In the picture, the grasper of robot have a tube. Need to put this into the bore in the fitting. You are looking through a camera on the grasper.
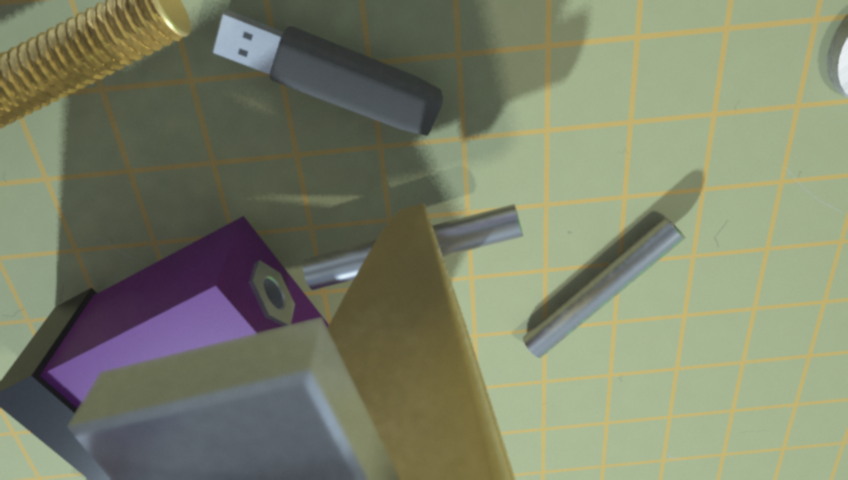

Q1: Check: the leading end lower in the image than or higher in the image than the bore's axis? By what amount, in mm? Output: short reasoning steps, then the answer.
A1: Leading end at (309, 274), bore at (274, 292)
Gap along the axis ≈ 9.5 mm
Pushed straight in, it lands at (275, 291)
Its miss has a component of 1.2 px up in the image
Scale that way ≈ 4.28 px/mm
Offset = 1.2 / 4.28 = 0.3 mm
Final answer: higher, 0.3 mm
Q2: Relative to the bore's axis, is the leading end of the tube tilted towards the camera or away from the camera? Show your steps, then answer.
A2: If it were straight, the tube would be seen about 68° from end-on
It's seen about 71° from end-on
Its back end leans 71 - 68 = 3° away from the camera, so its leading end points towards the camera
Final answer: towards
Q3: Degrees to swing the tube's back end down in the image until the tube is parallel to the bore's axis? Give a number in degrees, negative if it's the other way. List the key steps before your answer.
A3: Leading end at (309, 274)
30 mm back along its center line: (434, 242)
If it were straight, that would be at (423, 217)
The difference has a component of 26.7 px down in the image
At about 4.49 px/mm, that's 26.7 / 4.49 = 5.9 mm
Its back end leans asin(5.9 / 30) = 11° that way, so its leading end points up in the image
Final answer: -11
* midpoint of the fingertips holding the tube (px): (423, 238)
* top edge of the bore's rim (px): (267, 278)
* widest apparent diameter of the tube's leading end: 32 px
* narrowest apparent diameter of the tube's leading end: 11 px
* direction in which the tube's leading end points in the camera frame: [-0.96, 0.25, 0.15]
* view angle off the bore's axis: 65 degrees
